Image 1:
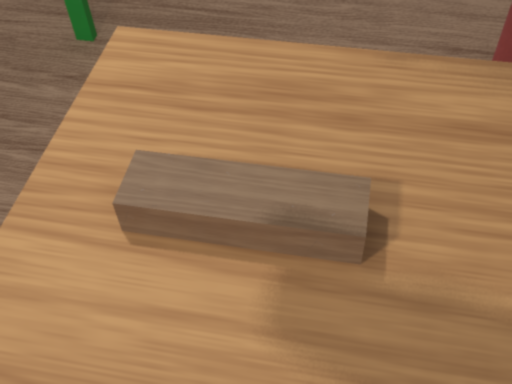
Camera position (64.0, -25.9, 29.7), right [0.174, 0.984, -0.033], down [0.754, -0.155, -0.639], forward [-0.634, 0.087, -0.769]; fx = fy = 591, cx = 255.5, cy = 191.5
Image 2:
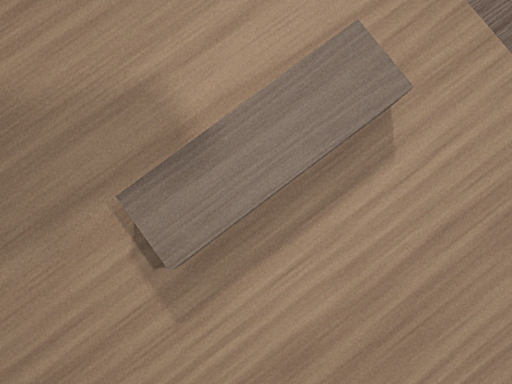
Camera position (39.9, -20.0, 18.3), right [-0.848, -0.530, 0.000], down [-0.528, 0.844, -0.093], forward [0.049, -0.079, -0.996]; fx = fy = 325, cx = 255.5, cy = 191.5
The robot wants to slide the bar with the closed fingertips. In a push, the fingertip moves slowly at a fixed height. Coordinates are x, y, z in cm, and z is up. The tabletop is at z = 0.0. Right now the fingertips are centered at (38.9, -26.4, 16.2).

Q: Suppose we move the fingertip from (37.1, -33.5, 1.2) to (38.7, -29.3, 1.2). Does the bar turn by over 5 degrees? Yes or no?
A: No

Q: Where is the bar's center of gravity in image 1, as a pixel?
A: (243, 204)
